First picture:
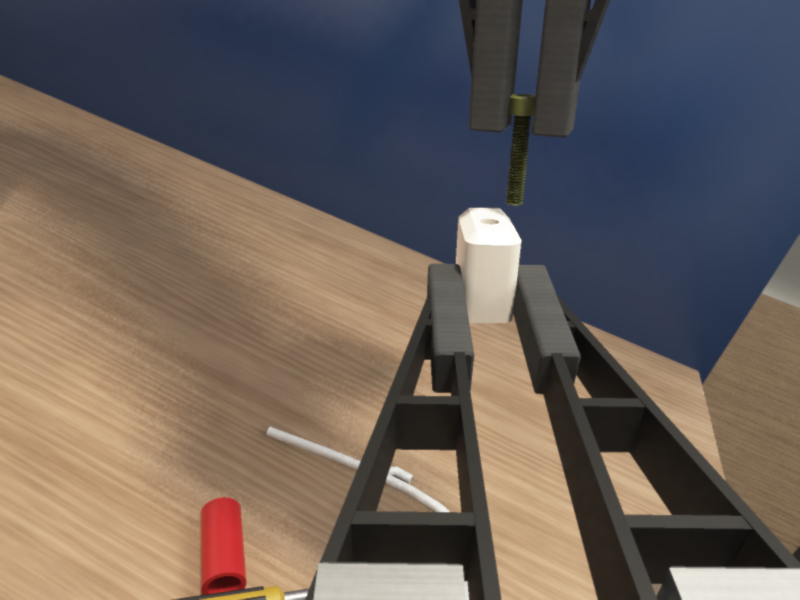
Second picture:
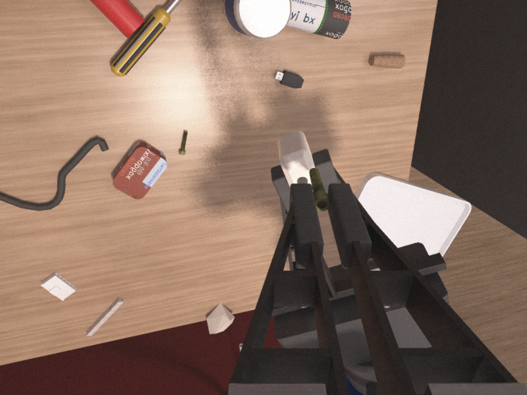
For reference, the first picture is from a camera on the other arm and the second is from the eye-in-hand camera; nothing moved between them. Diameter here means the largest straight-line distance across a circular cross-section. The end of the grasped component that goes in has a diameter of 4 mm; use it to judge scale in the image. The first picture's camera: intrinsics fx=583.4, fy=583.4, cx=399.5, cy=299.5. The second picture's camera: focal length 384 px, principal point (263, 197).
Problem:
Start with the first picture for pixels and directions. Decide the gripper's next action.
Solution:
Move the grasped component 5.0 mm left and 5.2 mm closer to the camera. Then push it straight in.
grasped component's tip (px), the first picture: (513, 203)
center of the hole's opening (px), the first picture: (489, 221)
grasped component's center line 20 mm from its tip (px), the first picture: (523, 111)
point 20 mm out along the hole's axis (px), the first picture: (497, 129)
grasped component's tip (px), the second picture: (313, 171)
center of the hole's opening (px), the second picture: (302, 181)
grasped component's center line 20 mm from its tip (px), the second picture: (320, 199)
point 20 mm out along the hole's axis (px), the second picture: (307, 209)
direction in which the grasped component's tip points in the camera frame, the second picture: [0.00, -0.53, 0.85]
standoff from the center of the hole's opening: 3.1 mm
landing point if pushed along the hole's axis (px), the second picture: (313, 168)
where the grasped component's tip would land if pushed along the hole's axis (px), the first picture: (512, 216)

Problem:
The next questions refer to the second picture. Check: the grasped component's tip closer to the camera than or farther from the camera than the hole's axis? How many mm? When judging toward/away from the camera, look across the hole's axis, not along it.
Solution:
closer, 5.0 mm

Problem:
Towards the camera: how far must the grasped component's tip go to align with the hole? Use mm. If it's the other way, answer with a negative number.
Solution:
-5.0

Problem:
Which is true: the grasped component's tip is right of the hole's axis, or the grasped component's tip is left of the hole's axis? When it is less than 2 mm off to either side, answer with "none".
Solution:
right
